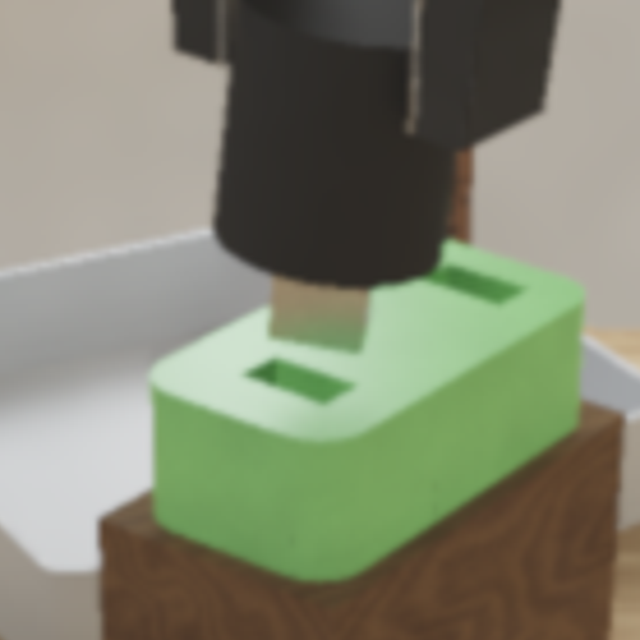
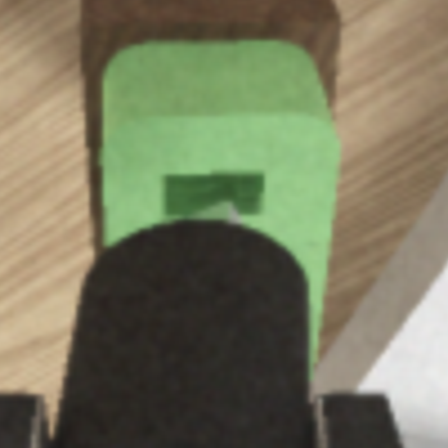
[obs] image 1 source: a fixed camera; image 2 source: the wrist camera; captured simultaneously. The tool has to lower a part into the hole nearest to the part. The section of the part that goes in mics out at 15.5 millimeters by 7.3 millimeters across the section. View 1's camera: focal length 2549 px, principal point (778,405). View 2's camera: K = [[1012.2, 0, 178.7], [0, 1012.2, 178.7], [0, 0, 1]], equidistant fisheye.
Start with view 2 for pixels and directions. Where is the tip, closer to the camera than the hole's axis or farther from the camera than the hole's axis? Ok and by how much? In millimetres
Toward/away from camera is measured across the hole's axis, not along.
0.6 mm farther

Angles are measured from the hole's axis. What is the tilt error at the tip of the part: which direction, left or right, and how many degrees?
Right, 7°

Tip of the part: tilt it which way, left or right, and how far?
7° to the left

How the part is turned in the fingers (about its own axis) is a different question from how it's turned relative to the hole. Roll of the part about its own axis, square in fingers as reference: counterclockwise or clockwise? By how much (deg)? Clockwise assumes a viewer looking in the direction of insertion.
28° counterclockwise

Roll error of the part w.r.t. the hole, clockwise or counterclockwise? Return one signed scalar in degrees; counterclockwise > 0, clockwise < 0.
+28

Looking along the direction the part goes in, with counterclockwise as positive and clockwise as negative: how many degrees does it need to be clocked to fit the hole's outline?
-28°

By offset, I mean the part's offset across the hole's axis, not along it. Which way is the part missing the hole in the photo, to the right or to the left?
It's missing it to the left.

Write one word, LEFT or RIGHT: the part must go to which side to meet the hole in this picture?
RIGHT
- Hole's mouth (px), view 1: (299,380)
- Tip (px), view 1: (317,337)
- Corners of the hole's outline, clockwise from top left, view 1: (238,375), (275,355), (360,385), (324,405)
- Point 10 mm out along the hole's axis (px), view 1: (299,325)
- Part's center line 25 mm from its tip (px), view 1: (333,201)
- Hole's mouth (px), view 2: (213,195)
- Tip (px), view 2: (199,229)
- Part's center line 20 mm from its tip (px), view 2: (192,310)
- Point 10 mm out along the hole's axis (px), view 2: (217,231)
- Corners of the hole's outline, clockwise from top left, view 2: (162,174), (264,172), (261,214), (163,217)
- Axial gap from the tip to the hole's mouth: 8.4 mm
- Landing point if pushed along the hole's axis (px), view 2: (196,199)
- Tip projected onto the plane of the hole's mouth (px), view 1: (317,383)

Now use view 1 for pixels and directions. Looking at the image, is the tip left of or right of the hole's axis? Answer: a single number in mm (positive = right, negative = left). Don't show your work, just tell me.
+2.9
